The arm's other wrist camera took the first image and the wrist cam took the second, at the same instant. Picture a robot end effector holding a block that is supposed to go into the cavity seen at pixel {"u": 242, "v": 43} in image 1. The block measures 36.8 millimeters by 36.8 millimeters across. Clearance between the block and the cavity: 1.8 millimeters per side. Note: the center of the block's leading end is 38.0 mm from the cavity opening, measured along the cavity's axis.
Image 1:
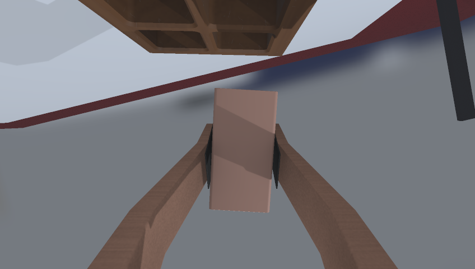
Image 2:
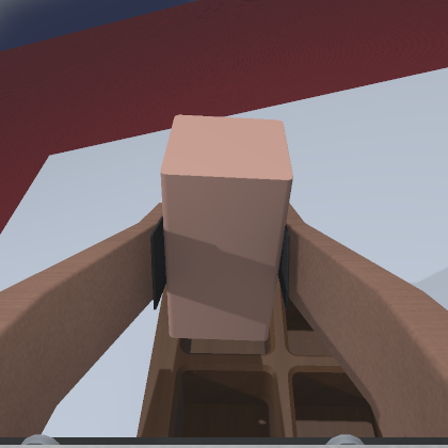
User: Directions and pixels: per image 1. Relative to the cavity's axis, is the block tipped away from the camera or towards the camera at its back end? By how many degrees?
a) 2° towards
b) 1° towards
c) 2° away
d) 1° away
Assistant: c

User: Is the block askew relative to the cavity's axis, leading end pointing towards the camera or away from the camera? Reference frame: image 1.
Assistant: Towards

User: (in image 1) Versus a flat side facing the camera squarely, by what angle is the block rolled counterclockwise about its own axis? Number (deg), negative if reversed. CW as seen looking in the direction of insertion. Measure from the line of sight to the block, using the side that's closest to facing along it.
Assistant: 0

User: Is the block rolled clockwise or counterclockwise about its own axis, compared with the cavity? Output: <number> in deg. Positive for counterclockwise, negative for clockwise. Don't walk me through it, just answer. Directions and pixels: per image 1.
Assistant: 0

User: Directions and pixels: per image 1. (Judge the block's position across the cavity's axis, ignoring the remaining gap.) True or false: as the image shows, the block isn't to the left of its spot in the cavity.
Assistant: True

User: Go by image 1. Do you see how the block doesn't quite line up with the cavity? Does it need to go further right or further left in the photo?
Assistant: It needs to go further left.

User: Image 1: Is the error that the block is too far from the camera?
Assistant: No
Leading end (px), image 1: (245, 92)
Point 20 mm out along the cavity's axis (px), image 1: (241, 71)
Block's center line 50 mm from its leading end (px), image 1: (241, 168)
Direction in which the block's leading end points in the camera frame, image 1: [0.06, -0.99, -0.09]
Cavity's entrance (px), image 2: (228, 314)
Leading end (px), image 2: (220, 300)
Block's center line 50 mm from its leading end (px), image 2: (225, 201)
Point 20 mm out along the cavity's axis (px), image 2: (228, 287)
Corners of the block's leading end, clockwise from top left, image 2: (179, 265), (263, 269), (268, 341), (168, 337)
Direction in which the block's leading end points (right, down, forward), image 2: [-0.06, 0.81, 0.58]
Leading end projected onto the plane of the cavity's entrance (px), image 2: (220, 354)
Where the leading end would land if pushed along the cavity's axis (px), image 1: (247, 32)

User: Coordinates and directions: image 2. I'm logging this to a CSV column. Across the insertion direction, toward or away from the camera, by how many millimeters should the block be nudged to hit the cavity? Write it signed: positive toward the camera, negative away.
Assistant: -21.9

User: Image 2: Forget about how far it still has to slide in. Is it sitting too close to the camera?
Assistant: Yes

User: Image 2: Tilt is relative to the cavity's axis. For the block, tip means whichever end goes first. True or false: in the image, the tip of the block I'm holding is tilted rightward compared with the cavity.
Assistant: False

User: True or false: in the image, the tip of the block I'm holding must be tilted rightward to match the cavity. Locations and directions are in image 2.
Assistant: True
